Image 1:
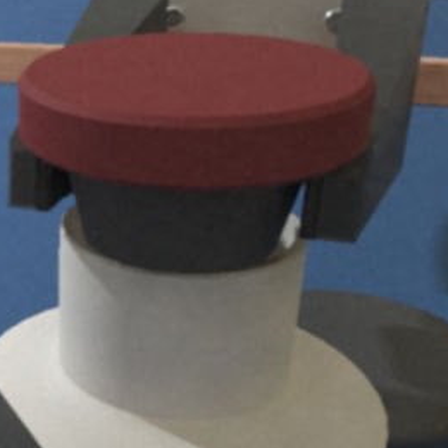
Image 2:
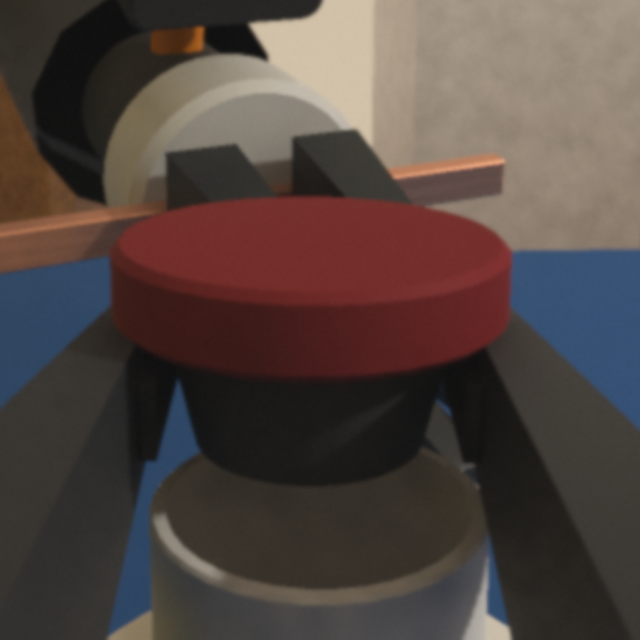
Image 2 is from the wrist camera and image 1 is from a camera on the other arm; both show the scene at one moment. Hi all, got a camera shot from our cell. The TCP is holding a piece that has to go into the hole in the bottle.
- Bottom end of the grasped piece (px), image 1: (178, 232)
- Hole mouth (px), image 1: (180, 223)
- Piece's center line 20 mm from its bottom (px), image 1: (187, 92)
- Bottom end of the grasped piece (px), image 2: (309, 432)
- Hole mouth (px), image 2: (319, 499)
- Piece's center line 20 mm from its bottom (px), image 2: (310, 263)
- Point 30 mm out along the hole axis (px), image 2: (320, 224)
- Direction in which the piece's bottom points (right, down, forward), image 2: [-0.01, 0.99, 0.16]
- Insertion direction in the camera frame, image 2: [0.00, 0.98, 0.18]
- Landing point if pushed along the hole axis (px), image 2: (309, 455)
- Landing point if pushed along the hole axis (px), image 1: (177, 251)
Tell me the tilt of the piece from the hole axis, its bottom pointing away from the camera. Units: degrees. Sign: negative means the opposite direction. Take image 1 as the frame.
1
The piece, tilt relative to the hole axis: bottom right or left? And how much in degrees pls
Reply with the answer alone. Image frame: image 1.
0 deg
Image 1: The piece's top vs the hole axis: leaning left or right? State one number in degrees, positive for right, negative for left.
0
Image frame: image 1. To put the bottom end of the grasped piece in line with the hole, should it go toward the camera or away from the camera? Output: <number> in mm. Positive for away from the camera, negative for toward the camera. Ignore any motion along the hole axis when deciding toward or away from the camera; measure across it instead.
10.1
